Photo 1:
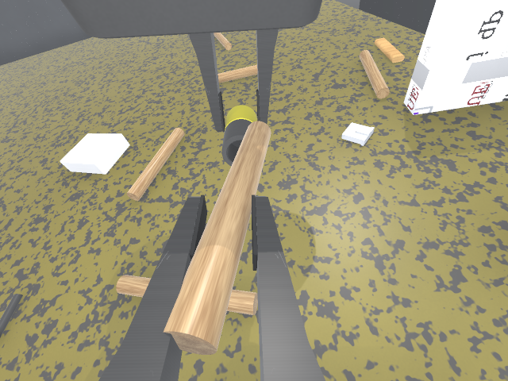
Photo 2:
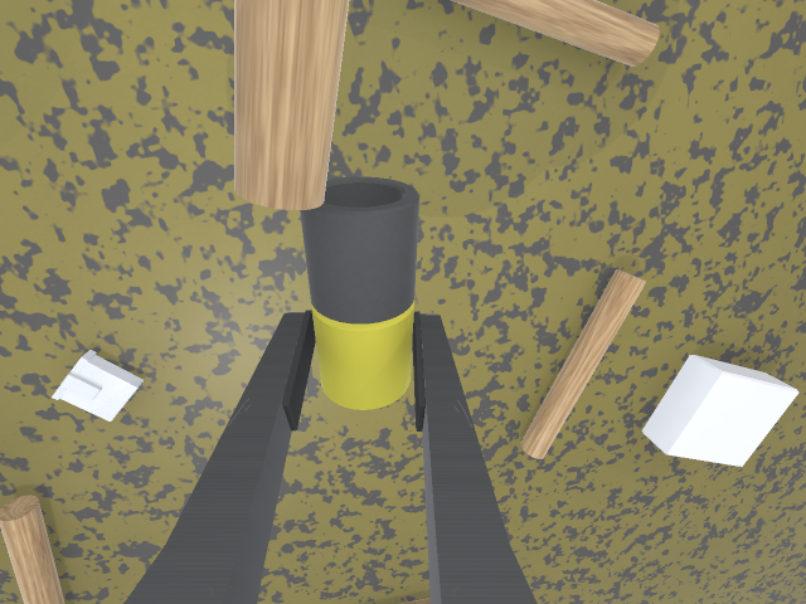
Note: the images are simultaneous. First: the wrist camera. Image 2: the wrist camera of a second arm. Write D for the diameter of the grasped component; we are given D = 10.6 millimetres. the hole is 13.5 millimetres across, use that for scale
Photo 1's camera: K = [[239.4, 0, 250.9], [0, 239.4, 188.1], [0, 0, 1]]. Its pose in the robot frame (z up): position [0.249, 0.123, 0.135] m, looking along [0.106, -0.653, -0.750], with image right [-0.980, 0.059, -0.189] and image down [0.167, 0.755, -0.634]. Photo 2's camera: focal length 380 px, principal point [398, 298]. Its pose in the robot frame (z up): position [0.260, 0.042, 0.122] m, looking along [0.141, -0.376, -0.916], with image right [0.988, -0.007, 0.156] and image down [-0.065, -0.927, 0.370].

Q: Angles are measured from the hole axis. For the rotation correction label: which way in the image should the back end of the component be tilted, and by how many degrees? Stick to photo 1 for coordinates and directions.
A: Right, 11.6°
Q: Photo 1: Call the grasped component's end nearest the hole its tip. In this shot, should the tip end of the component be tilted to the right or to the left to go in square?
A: It should be tilted to the left.
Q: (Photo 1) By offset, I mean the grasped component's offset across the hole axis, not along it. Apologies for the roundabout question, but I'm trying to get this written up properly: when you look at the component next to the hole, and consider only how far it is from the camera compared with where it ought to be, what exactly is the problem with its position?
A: It's too close to the camera
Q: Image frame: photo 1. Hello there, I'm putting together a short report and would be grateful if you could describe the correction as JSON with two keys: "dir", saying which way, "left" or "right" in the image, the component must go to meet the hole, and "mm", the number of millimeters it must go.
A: {"dir": "left", "mm": 8.4}
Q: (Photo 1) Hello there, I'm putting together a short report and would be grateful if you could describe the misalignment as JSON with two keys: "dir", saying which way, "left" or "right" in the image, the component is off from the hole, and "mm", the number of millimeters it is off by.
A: {"dir": "right", "mm": 8.4}
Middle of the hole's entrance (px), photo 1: [241, 153]
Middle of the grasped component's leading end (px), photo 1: [258, 132]
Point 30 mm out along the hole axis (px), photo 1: [240, 193]
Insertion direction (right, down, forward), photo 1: [-0.02, -0.63, 0.78]
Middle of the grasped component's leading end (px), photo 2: [280, 193]
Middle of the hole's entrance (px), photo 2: [359, 191]
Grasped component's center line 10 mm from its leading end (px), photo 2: [286, 105]
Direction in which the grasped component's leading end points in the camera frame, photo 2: [-0.22, 0.83, 0.51]
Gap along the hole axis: 3.1 mm
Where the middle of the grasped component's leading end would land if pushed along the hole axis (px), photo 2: [284, 217]
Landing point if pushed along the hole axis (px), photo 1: [258, 129]
